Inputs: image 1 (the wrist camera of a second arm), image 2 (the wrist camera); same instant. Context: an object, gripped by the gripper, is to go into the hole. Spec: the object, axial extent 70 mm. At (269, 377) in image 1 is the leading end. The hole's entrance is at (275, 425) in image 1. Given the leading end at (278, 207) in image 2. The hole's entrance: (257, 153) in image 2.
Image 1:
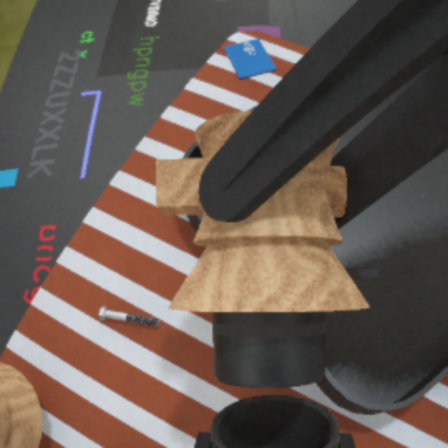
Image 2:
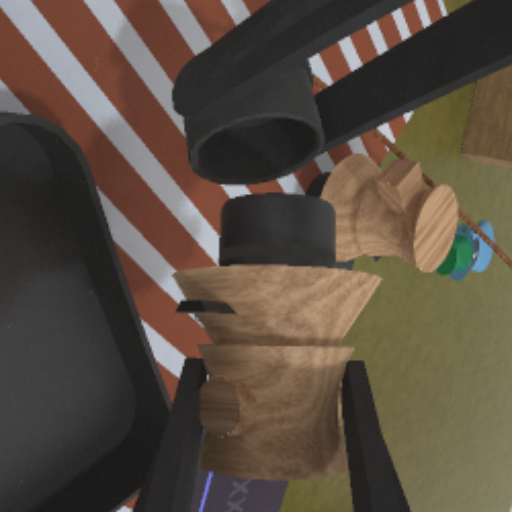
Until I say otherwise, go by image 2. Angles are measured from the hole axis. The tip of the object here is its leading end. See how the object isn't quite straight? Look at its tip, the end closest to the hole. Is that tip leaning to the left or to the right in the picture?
Right
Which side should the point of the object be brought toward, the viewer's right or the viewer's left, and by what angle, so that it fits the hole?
The viewer's left, 12.7°
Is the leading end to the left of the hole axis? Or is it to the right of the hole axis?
Right
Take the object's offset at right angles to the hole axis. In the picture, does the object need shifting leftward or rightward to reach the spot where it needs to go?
It needs shifting leftward.
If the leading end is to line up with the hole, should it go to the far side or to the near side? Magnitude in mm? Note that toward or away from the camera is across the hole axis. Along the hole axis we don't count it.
Near side, 1 mm
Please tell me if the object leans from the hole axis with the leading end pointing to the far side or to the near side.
Near side
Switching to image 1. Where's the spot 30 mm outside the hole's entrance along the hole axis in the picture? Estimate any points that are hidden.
(276, 335)
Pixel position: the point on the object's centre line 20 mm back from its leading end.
(268, 307)
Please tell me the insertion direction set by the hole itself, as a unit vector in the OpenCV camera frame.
[-0.02, 0.93, 0.37]
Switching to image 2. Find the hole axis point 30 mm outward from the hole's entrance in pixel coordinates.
(277, 249)
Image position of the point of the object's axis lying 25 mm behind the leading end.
(276, 296)
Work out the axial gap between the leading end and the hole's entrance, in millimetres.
18 mm
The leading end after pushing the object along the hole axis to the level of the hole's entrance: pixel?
(266, 152)
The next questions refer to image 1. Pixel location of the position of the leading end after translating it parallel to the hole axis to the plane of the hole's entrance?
(268, 428)
